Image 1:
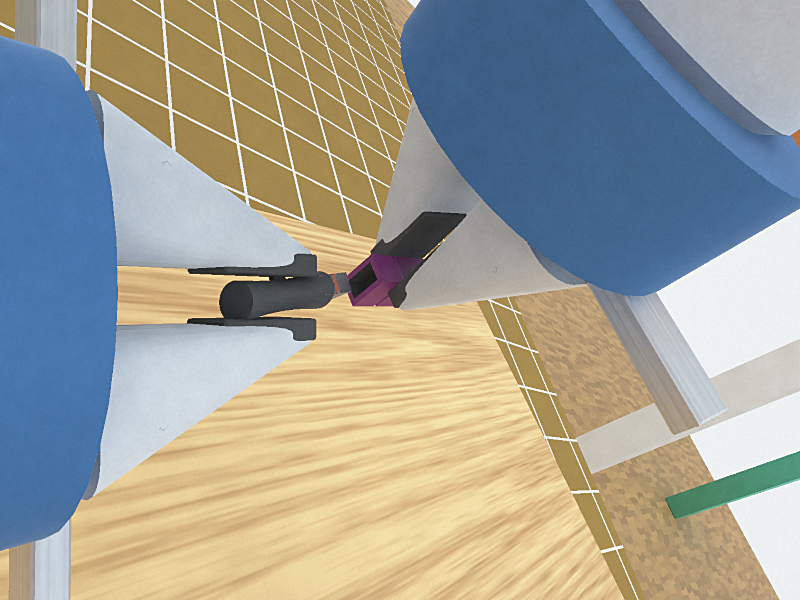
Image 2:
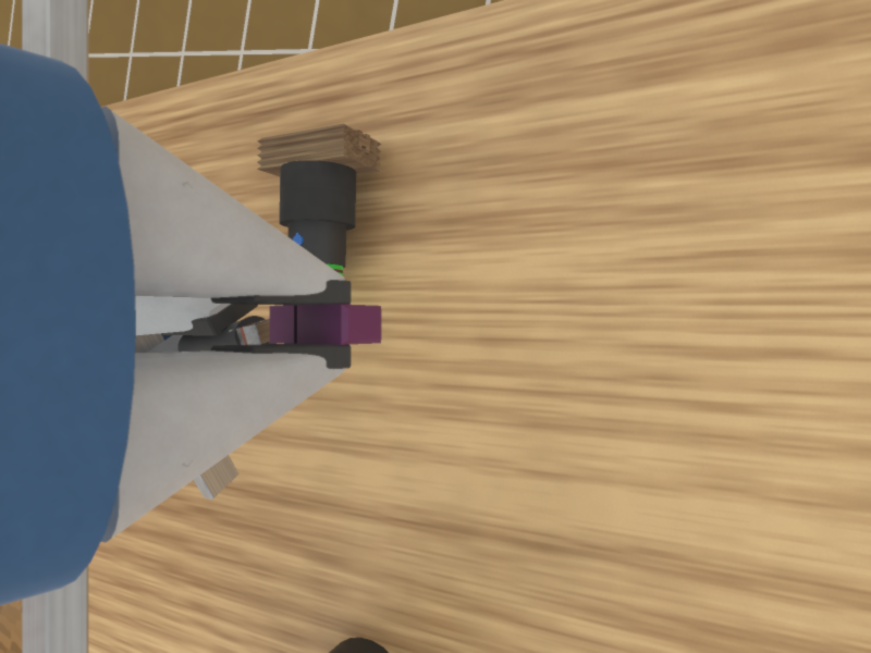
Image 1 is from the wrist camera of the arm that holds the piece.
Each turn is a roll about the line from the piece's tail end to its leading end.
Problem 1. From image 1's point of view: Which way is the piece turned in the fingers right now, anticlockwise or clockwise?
Anticlockwise
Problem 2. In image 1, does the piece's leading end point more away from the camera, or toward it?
Away
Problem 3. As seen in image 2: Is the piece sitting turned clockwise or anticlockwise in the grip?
Clockwise
